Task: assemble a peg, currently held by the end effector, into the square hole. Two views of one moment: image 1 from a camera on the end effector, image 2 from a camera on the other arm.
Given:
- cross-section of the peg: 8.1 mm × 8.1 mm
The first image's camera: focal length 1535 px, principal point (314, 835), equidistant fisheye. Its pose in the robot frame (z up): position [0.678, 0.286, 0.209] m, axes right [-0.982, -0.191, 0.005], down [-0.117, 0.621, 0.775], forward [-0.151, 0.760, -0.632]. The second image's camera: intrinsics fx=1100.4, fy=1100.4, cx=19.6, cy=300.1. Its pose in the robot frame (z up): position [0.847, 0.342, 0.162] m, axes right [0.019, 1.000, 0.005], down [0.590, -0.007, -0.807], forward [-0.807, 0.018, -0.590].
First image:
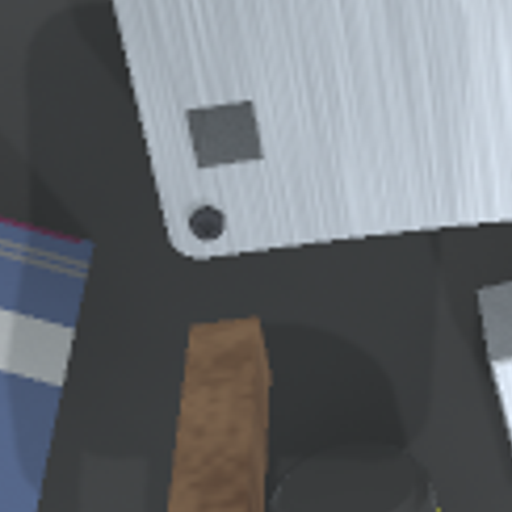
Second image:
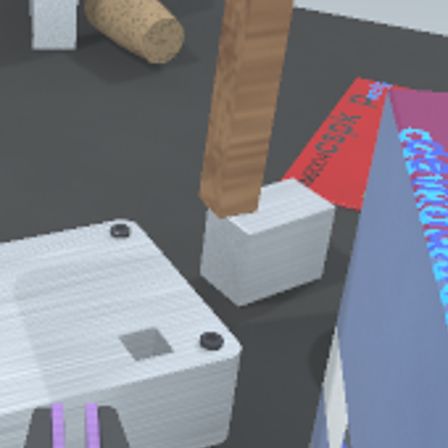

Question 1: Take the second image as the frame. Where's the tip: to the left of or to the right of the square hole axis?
Right
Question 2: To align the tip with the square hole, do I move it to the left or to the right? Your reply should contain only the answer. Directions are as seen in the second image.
Left
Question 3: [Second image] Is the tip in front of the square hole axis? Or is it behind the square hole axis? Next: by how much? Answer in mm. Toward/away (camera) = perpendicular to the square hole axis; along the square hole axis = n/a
7.0 mm behind
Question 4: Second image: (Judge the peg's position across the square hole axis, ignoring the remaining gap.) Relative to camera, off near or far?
Far
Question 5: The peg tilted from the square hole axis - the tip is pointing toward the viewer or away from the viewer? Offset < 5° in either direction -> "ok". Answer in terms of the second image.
ok
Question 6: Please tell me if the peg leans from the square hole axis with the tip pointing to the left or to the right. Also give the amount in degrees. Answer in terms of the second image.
1° left
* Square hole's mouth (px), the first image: (224, 135)
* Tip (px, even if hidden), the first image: (231, 347)
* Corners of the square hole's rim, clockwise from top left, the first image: (185, 111), (251, 100), (262, 158), (197, 168)
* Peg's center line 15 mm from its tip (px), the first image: (224, 420)
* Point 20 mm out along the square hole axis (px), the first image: (217, 203)
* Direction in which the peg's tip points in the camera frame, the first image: [0.01, -0.78, 0.62]
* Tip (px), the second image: (227, 206)
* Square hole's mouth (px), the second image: (145, 343)
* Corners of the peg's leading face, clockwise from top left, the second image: (201, 200), (234, 194), (253, 212), (220, 219)
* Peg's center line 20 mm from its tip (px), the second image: (242, 111)
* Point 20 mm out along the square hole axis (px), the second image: (153, 261)
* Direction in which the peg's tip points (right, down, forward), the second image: [-0.02, 0.80, 0.60]
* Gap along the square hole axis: 29.7 mm
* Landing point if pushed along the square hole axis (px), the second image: (210, 330)
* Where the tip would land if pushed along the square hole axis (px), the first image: (239, 230)
